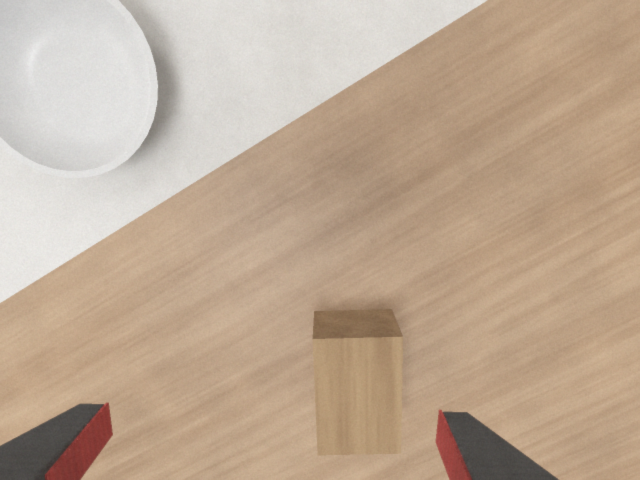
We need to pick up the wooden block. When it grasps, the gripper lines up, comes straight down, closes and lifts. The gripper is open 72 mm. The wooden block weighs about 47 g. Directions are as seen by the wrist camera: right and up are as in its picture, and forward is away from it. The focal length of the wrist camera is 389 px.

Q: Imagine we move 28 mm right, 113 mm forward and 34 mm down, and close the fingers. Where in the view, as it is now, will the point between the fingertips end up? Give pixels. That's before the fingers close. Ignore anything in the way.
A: [354, 385]

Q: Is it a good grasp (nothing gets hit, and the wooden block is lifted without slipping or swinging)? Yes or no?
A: Yes
